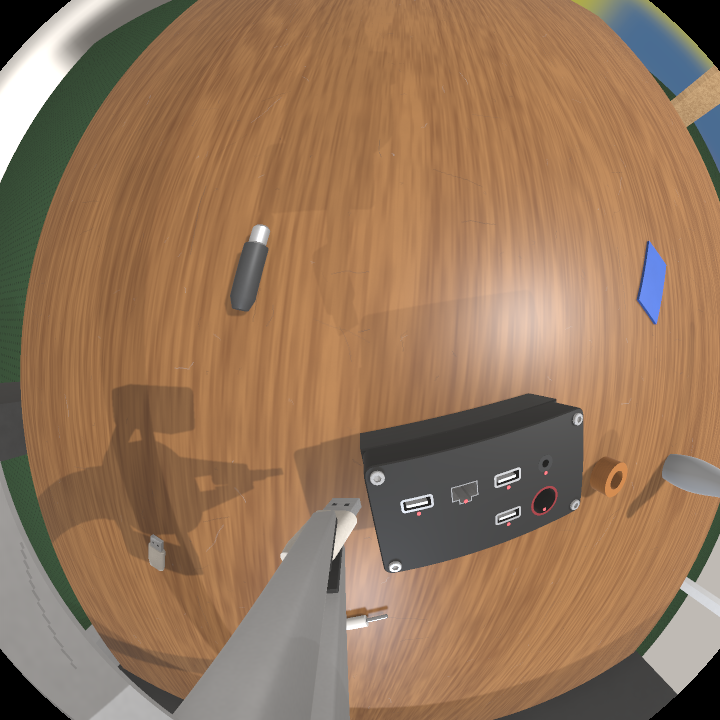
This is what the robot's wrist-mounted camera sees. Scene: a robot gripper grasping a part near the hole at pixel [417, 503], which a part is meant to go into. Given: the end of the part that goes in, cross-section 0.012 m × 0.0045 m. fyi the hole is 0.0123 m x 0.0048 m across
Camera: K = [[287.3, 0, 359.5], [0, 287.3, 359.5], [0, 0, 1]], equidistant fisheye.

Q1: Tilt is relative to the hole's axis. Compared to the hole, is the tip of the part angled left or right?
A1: Right.
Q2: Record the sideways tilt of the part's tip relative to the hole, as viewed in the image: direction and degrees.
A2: Right, 19°
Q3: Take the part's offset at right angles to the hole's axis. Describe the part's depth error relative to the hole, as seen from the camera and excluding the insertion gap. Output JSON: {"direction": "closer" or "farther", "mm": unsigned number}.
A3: {"direction": "closer", "mm": 9.7}
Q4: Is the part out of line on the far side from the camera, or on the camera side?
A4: On the camera side, 9.7 mm.
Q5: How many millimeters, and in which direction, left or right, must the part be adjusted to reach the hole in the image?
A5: 29.1 mm, right
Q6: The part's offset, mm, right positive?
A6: -29.1 mm
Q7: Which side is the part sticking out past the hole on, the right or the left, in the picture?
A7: left
